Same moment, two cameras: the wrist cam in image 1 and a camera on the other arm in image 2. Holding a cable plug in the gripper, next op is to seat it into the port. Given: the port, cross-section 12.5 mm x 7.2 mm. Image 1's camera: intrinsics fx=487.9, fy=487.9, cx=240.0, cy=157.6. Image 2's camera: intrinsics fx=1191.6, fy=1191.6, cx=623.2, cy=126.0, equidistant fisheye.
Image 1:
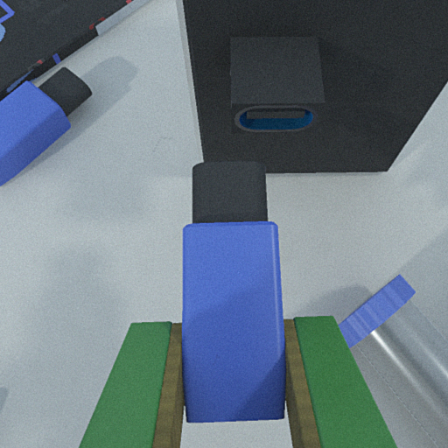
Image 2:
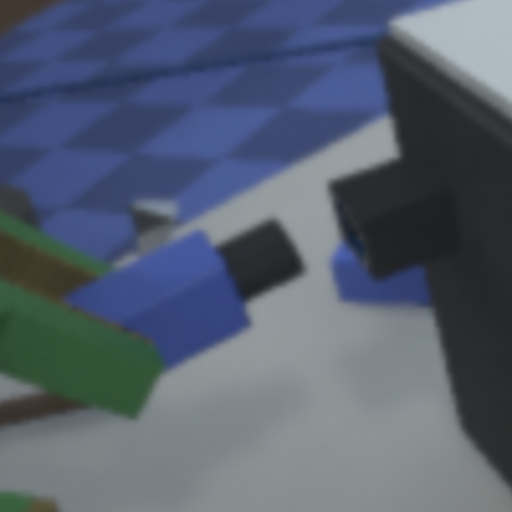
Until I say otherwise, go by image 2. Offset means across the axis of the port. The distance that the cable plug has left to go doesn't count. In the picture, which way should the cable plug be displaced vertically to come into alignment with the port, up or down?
Down
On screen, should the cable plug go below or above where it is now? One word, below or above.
below
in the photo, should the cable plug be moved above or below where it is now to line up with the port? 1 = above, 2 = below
2
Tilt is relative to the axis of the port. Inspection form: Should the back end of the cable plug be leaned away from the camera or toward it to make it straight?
The back end should be leaned 3° toward the camera.
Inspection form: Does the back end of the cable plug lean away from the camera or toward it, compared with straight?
The back end leans 3° away from the camera.
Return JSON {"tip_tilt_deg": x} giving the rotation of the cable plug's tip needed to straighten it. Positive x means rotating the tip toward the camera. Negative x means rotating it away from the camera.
{"tip_tilt_deg": -3}
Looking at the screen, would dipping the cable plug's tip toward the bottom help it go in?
Yes
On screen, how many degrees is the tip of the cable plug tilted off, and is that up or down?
7°, up
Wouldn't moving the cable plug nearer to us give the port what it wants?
Yes
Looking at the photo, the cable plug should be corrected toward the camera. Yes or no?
Yes
